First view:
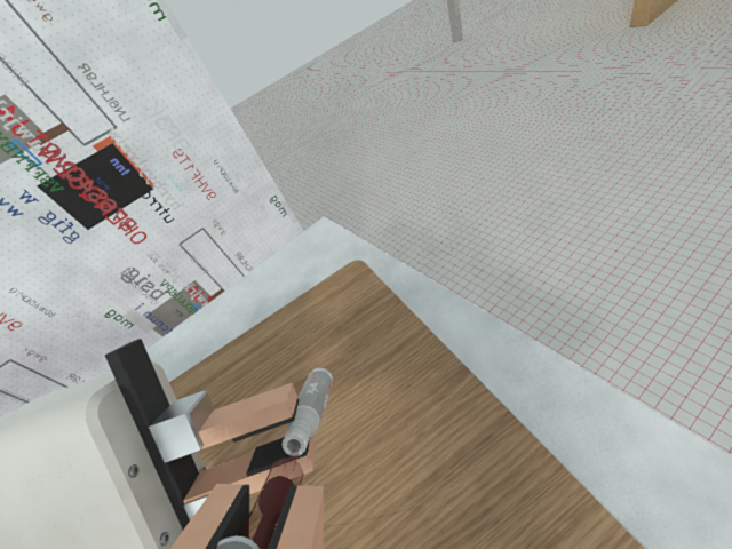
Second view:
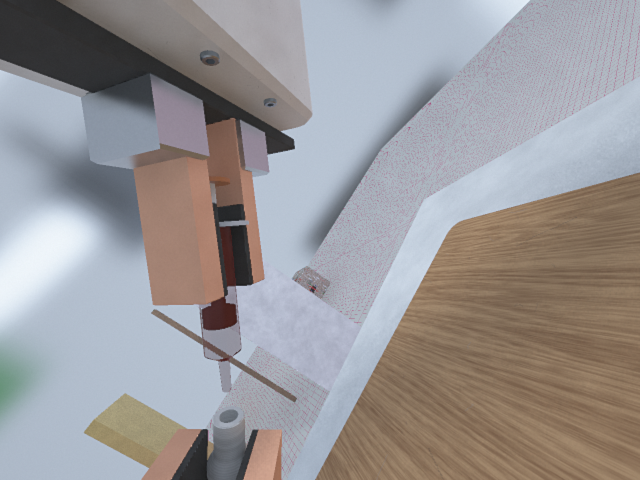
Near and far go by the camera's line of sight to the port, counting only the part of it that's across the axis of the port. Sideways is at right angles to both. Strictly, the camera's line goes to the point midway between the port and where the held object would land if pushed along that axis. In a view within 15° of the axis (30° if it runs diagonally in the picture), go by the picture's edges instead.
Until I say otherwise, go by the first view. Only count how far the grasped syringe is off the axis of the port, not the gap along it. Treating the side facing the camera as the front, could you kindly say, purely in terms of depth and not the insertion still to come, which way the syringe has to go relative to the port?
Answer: Toward the back

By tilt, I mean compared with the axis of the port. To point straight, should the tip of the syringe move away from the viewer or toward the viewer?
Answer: toward

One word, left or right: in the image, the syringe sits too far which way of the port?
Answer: right

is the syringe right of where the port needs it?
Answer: yes

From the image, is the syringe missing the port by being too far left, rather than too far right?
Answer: No
